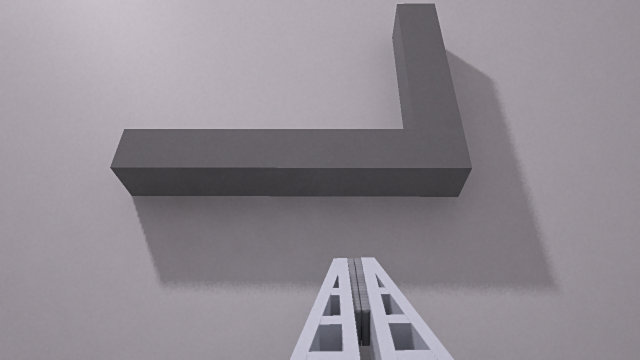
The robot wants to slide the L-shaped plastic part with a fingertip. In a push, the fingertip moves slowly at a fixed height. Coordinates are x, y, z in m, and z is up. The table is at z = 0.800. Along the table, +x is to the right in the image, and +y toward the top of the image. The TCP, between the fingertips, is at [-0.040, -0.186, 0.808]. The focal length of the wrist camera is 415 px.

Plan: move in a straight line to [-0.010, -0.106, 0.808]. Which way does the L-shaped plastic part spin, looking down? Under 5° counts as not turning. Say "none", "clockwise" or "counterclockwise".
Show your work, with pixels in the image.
The push goes from [354, 273] to [416, 99].
In the image, it goes mostly up.
The center of mass is at [346, 126].
The push's line passes right of the center of mass.
Pushing up, right of the center of mass, turns it counterclockwise.
Answer: counterclockwise
